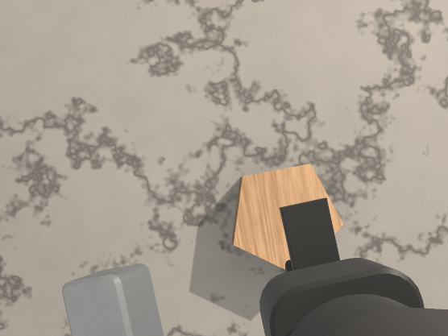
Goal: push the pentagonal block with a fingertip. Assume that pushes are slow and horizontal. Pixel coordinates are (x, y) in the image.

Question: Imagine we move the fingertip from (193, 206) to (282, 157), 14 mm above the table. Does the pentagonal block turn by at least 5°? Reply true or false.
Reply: true
